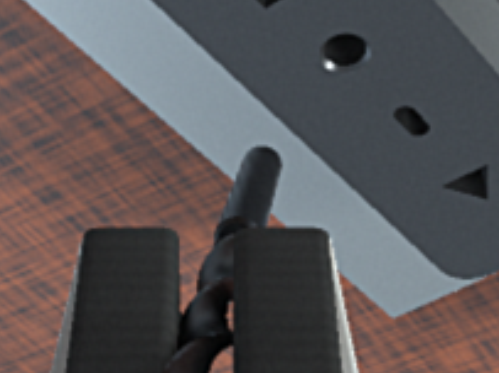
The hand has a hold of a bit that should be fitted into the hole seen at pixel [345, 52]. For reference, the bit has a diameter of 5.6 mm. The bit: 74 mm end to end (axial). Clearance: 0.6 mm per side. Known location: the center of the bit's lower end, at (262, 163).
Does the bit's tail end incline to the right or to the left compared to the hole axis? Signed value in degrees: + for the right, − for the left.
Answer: -4

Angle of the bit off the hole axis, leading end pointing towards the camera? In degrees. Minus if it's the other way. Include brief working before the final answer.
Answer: If it were straight, the bit would be seen about 47° from end-on
It's seen about 16° from end-on
Its tail end leans 47 - 16 = 31° nearer to the camera, so its leading end points further from the camera
Answer: -31

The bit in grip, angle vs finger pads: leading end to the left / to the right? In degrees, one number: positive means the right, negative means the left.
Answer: 7
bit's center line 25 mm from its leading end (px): (244, 219)
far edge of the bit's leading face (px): (263, 179)
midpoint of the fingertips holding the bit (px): (206, 285)
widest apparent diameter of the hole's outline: 44 px
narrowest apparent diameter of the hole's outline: 32 px
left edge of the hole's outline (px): (323, 54)
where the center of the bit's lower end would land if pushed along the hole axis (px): (259, 53)
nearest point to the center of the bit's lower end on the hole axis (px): (357, 163)
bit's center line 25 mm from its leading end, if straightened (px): (267, 312)
